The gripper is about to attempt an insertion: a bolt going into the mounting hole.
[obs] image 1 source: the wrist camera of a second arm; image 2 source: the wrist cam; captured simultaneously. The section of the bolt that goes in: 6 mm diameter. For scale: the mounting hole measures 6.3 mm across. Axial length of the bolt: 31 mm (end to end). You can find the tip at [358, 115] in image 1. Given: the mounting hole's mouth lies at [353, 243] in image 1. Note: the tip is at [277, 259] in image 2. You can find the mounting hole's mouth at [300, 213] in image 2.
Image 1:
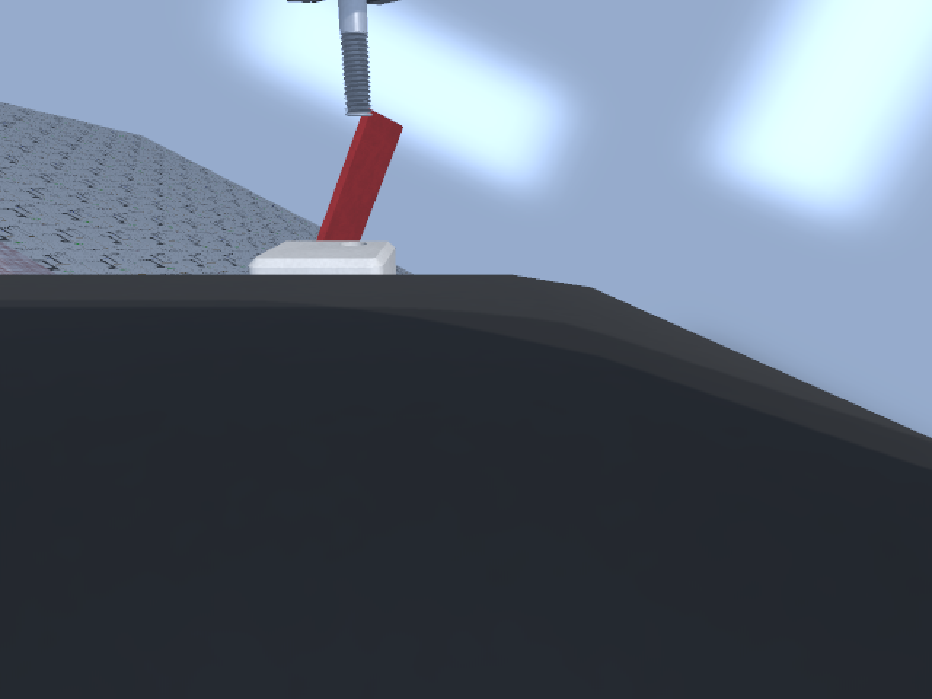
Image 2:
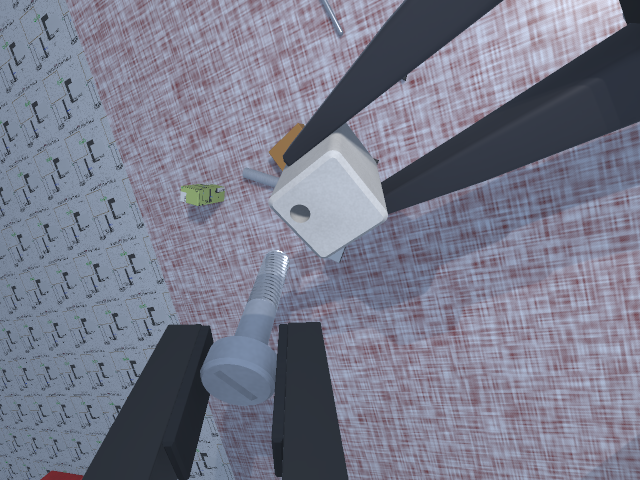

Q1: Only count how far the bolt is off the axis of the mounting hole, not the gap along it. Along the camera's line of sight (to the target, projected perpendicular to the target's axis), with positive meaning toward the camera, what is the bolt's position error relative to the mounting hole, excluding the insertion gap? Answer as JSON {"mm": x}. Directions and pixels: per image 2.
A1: {"mm": 2.0}
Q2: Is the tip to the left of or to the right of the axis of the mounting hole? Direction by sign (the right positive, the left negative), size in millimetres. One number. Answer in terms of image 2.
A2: -2.3
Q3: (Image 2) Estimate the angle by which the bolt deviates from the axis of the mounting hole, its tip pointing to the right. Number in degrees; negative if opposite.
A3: 0
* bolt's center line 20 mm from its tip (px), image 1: [352, 11]
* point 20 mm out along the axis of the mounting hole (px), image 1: [347, 153]
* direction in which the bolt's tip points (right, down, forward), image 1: [0.01, 0.95, 0.32]
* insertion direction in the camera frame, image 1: [0.00, 0.94, 0.34]
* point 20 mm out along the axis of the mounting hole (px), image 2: [290, 250]
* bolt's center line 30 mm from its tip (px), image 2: [238, 378]
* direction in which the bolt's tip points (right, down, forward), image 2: [0.09, -0.54, 0.84]
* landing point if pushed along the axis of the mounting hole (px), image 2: [294, 206]
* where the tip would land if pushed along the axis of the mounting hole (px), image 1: [365, 244]
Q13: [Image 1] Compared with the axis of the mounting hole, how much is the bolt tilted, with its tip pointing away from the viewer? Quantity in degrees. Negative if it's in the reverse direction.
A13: -1
